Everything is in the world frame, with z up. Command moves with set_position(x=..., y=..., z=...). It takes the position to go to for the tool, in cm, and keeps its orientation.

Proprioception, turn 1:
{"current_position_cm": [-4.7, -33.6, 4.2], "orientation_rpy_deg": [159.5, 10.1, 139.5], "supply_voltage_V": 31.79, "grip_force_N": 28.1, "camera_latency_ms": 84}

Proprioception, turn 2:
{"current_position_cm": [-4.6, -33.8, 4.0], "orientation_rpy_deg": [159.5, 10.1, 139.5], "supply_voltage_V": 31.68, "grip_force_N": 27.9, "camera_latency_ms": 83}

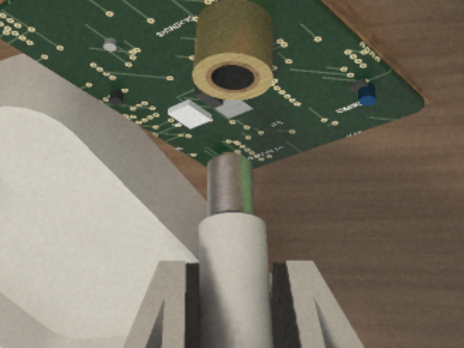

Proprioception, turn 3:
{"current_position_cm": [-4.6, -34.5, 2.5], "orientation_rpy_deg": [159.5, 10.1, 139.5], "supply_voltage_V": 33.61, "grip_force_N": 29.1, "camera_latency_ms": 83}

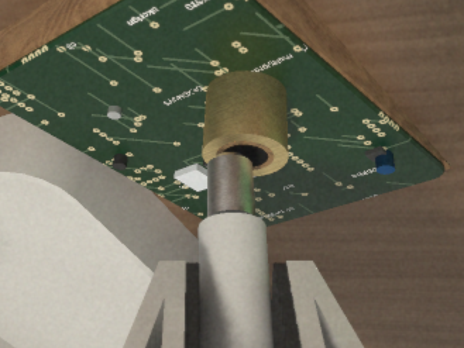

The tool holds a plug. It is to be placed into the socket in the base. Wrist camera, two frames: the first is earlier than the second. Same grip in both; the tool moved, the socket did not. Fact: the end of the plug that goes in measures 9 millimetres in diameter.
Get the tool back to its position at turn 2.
set_position(x=-4.6, y=-33.8, z=4.0)

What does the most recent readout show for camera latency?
83 ms
